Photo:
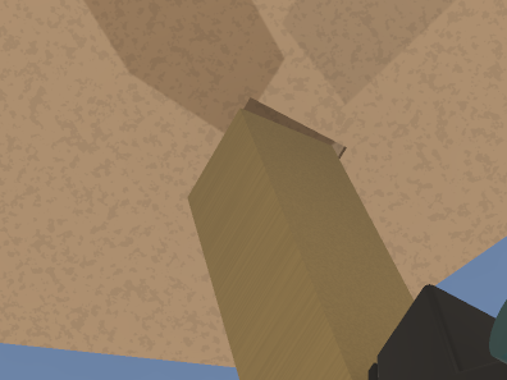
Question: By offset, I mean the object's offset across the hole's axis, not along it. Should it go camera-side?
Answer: No.

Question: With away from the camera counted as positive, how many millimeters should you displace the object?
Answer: 5 mm

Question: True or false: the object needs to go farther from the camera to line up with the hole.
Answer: True

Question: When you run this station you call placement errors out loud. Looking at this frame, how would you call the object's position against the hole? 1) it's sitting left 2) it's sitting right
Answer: 1

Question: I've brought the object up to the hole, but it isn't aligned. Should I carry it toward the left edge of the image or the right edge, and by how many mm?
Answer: The right edge, 1 mm

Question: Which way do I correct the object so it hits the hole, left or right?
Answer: right

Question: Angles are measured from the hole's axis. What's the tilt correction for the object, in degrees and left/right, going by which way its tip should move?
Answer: 16° right

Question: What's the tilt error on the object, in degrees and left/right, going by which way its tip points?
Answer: 16° left

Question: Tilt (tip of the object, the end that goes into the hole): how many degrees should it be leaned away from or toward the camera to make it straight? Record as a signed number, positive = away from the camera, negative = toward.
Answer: 4°

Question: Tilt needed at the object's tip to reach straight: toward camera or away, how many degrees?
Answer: Away, 4°

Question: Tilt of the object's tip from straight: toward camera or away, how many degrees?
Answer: Toward, 4°
